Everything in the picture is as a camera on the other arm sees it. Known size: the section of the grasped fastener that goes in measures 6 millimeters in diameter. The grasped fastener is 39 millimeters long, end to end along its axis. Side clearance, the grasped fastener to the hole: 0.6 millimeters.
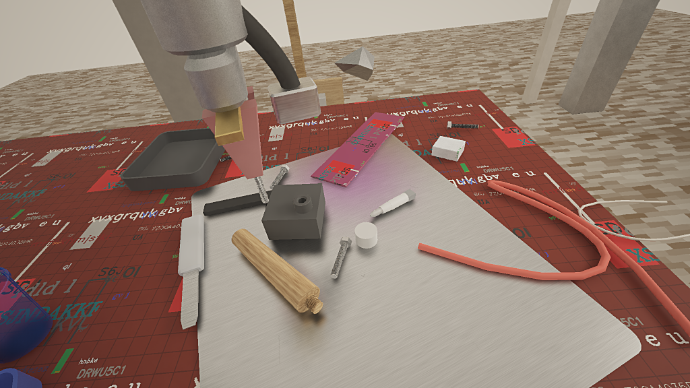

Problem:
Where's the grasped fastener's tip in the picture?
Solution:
(265, 201)
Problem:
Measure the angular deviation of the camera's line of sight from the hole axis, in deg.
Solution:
50
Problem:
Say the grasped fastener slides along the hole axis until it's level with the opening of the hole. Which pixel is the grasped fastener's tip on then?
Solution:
(266, 202)
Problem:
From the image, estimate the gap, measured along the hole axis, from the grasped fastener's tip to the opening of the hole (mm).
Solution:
2
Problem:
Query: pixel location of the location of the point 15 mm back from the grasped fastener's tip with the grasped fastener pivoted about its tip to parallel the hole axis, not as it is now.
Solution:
(261, 188)
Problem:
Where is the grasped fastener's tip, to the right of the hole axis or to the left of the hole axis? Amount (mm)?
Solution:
31 mm left
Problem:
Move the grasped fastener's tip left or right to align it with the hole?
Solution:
Right
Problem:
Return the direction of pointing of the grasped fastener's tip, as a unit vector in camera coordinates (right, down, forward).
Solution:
[0.10, 0.78, 0.61]
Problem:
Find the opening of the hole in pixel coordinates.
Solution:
(301, 199)
